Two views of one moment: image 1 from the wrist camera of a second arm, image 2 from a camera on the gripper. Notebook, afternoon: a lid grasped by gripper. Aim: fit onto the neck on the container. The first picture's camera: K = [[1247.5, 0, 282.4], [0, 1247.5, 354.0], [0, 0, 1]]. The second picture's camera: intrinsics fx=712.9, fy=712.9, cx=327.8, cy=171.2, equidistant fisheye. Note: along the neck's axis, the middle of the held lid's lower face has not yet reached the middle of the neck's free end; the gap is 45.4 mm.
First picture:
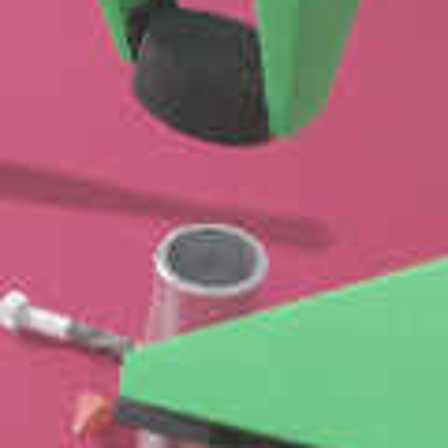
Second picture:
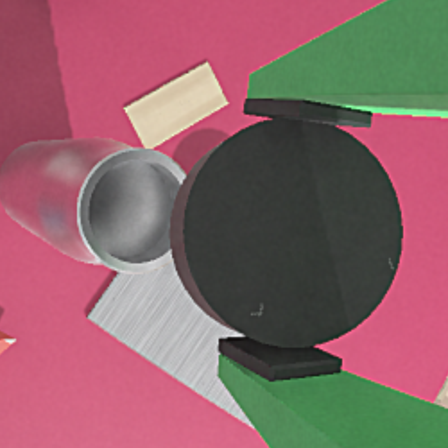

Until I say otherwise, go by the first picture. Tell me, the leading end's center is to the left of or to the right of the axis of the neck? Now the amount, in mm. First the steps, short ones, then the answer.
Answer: Leading end at [206, 103], neck at [212, 257]
Gap along the axis ≈ 45.4 mm
Pushed straight on, it lands at [194, 271]
Its miss has a component of 16.4 px to the left
Scale that way ≈ 4.3 px/mm
Offset = 16.4 / 4.3 = 3.8 mm
Answer: left, 3.8 mm

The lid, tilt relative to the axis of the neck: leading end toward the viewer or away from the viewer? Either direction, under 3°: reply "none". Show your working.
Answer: If it were straight, the lid would be seen about 57° from end-on
It's seen about 63° from end-on
Its rear end leans 63 - 57 = 6° away from the viewer, so its leading end points toward the viewer
Answer: toward

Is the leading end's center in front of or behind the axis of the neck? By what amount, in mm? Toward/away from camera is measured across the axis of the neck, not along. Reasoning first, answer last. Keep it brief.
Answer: The first picture: leading end at [206, 103], neck at [212, 257]
The second picture: leading end at [272, 233], neck at [138, 211]
Let g be the gap along the axis, d the offset away from the first picture's camera, and s the offset to the right in the first picture
s ≈ -3.8 mm
In the first picture it looks 31.3 mm out along the axis: 0.77 g + 0.64 d + 0.01 s = 31.3
In the second picture it looks 20.7 mm out along the axis: 0.32 g - 0.62 d - 0.72 s = 20.7
Solving: g = 45.3 mm, d = -5.6 mm
Answer: in front, 5.6 mm

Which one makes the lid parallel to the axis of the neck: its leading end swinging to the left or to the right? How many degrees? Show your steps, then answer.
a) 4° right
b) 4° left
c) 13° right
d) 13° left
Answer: Leading end at [206, 103]
10 mm back along its center line: [221, 61]
If it were straight, that would be at [209, 61]
The difference has a component of 11.4 px to the right
At about 4.99 px/mm, that's 11.4 / 4.99 = 2.3 mm
Its rear end leans asin(2.3 / 10) = 13° that way, so its leading end points to the left
Answer: c
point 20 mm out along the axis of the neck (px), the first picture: [217, 188]
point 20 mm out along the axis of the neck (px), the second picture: [172, 220]
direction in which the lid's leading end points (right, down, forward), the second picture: [-0.36, 0.11, 0.93]
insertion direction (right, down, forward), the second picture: [-0.55, -0.03, 0.84]
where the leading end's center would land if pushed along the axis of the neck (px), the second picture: [169, 211]

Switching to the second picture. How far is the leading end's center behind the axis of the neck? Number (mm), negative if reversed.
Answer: 6.5

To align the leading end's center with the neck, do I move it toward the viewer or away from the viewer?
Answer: toward
